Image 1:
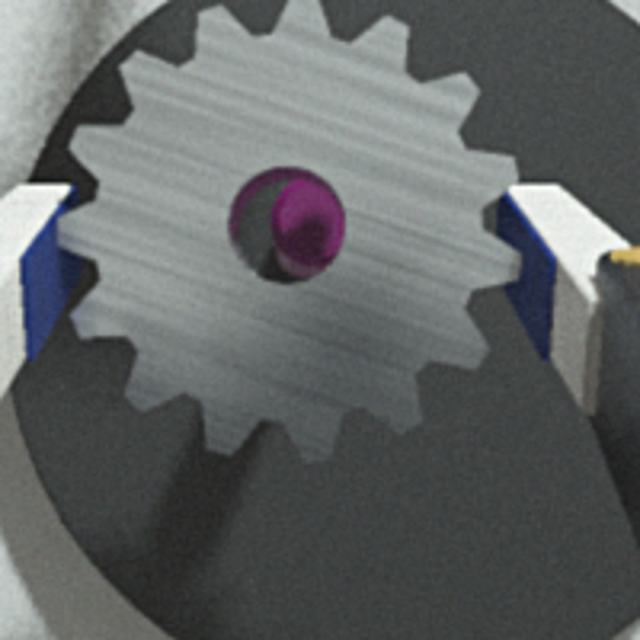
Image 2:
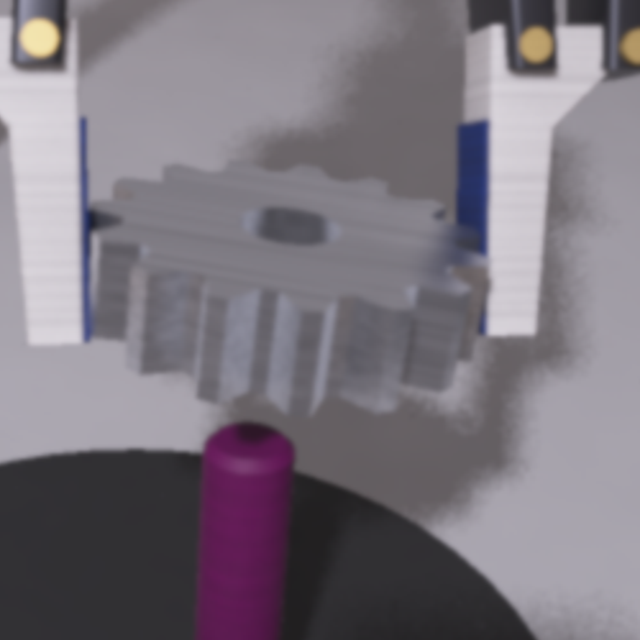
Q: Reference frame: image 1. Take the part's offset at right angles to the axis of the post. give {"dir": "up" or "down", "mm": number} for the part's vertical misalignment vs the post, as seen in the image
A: {"dir": "down", "mm": 3.3}

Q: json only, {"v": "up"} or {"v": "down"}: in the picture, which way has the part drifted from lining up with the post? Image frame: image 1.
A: {"v": "down"}

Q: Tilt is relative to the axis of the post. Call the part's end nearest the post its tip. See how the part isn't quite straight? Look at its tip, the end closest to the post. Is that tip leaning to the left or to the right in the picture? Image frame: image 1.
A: Right

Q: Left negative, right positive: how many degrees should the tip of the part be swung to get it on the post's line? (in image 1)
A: -3°

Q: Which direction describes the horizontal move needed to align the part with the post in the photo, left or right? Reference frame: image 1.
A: Right
